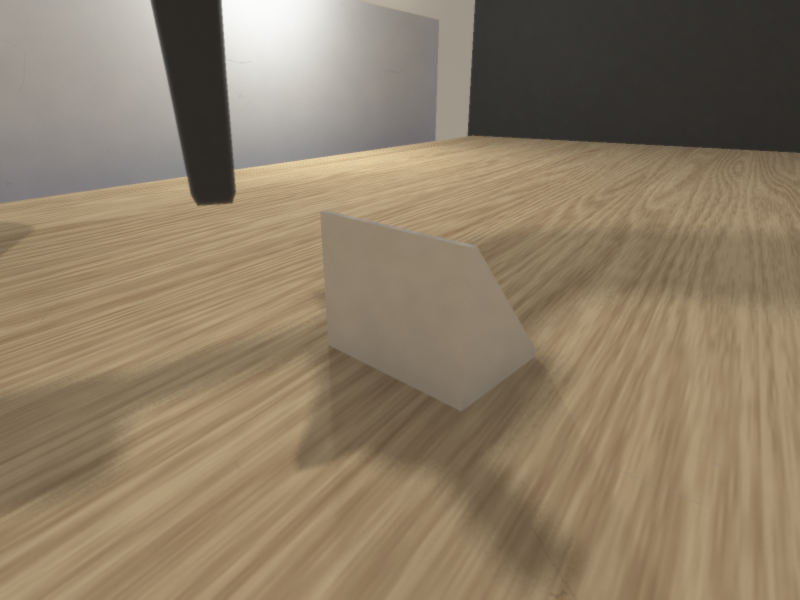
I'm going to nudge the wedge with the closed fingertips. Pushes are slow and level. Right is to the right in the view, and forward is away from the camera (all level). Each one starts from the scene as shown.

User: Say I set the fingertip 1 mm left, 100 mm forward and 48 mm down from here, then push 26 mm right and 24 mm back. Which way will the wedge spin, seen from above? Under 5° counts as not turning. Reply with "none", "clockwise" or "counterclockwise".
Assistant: none

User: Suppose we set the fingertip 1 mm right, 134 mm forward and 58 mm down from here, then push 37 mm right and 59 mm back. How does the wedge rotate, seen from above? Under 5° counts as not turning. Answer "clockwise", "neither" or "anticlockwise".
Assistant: clockwise

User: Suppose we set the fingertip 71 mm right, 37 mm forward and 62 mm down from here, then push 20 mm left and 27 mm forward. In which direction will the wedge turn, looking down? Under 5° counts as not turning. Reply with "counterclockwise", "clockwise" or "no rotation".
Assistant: counterclockwise

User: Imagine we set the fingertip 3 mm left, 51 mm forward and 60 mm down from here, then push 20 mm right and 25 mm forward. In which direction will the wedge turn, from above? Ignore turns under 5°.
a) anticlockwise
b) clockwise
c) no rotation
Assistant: b

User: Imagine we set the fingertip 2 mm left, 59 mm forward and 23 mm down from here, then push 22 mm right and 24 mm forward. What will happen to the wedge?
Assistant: It slides, and turns clockwise by about 25° (seen from above).
